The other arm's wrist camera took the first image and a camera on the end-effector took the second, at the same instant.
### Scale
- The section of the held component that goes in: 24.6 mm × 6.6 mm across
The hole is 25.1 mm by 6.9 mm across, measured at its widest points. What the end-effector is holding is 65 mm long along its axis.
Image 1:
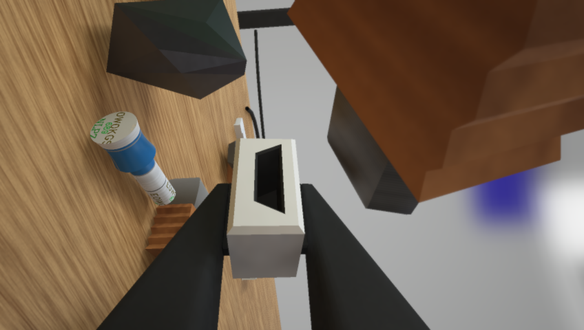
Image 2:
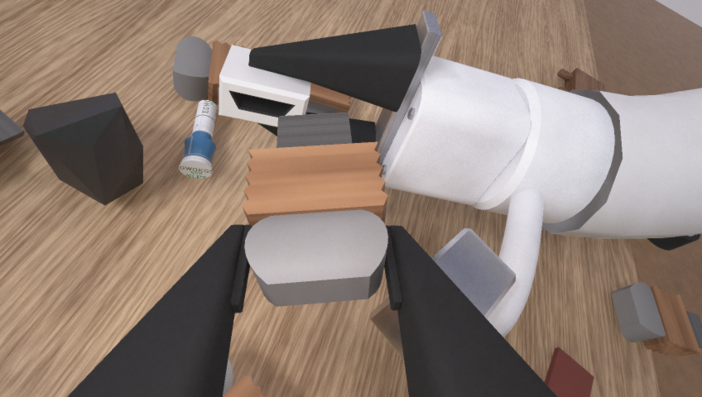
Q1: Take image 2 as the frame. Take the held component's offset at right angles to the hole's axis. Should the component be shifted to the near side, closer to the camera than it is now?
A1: No
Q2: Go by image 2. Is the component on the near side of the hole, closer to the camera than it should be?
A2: Yes
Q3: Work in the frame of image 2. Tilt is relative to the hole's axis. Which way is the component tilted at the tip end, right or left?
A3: Left
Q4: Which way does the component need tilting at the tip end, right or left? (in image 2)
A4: Right
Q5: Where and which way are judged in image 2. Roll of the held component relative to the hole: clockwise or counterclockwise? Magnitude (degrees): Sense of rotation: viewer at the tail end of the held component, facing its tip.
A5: counterclockwise, 15.8°
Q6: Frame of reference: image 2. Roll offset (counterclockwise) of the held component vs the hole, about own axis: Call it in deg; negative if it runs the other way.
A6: 15.8
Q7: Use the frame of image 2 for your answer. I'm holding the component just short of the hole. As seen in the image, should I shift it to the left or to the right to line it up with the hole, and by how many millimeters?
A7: To the left, 20.6 mm
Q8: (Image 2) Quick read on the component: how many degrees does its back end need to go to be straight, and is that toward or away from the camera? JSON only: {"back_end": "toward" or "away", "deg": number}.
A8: {"back_end": "toward", "deg": 2.3}
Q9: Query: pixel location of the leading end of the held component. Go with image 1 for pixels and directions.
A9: (359, 168)
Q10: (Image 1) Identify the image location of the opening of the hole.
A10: (268, 175)
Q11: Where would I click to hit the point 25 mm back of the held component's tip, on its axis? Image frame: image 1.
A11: (400, 50)
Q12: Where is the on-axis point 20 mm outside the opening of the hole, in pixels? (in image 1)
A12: (270, 120)
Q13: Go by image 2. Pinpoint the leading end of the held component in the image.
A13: (314, 121)
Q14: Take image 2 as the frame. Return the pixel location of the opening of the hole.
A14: (261, 106)
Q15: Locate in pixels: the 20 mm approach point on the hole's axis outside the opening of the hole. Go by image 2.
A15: (254, 136)
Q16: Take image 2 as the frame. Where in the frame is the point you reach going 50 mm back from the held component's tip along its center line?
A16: (318, 240)
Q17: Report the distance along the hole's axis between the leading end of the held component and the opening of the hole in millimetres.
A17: 24.8 mm
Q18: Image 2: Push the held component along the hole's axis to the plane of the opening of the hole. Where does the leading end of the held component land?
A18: (317, 83)
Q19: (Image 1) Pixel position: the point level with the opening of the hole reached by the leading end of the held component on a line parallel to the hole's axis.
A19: (336, 236)
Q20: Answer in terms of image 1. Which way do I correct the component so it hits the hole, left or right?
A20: left
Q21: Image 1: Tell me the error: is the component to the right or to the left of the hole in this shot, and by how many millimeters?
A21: To the right, 20.7 millimeters
